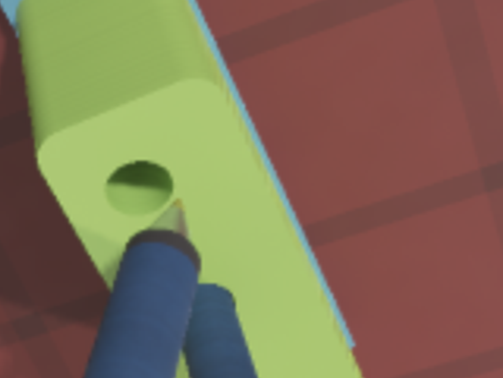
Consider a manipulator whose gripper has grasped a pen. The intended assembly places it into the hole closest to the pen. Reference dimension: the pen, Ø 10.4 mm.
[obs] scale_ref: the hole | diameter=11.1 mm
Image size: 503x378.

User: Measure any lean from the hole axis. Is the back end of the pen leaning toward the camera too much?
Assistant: Yes

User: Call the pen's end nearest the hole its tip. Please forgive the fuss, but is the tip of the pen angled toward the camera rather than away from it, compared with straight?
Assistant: No

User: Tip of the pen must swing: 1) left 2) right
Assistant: 1

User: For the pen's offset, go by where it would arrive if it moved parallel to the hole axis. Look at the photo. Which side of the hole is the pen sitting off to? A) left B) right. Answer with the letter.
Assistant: B

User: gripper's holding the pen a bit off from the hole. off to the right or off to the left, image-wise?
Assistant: to the right

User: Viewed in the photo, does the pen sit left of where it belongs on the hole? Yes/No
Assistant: No

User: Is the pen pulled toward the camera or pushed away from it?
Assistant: pulled

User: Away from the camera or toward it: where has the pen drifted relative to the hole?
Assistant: Toward it

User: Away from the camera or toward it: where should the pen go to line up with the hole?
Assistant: Away from it
